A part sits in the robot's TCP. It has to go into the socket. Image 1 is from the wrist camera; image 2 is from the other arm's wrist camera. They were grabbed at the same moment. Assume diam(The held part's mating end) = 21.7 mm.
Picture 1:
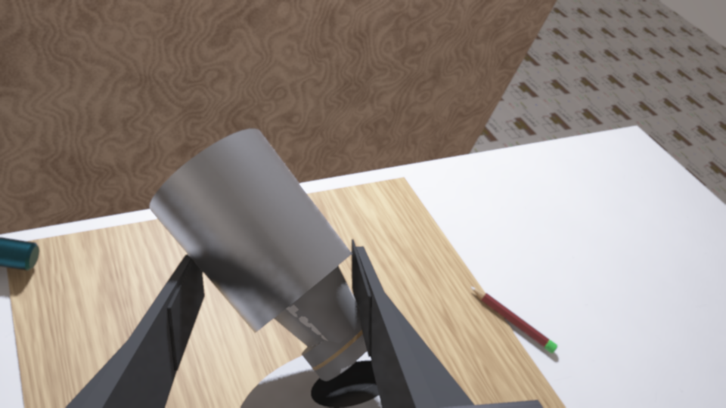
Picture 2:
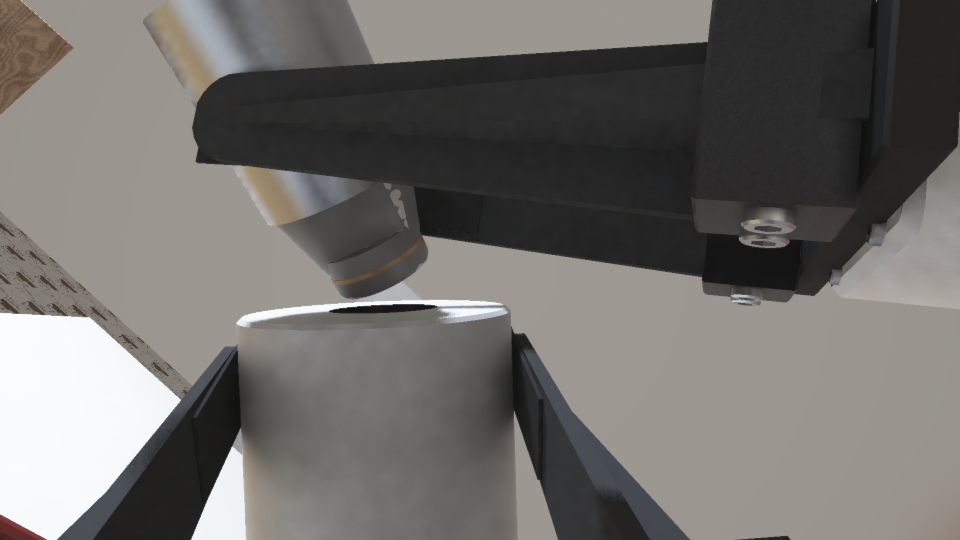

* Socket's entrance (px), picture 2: (383, 308)
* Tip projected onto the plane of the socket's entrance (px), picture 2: (386, 307)
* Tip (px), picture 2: (385, 273)
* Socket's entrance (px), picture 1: (352, 382)
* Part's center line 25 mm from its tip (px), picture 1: (296, 282)
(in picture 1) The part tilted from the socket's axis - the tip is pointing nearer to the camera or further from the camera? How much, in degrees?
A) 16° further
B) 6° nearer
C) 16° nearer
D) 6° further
C
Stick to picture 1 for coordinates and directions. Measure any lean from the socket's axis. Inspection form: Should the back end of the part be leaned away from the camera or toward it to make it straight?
The back end should be leaned 16° toward the camera.
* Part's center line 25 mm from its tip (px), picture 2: (332, 170)
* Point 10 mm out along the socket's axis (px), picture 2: (382, 262)
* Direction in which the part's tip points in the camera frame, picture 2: [0.39, 0.85, 0.35]
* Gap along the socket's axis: 0.0075 m
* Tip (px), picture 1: (354, 354)
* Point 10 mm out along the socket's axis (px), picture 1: (344, 348)
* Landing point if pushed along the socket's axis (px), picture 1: (360, 379)
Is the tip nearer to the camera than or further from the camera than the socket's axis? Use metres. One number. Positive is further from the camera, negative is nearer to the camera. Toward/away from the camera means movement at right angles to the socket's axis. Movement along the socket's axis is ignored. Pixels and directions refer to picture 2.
0.0022
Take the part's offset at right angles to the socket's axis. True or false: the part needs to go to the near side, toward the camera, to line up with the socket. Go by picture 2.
True
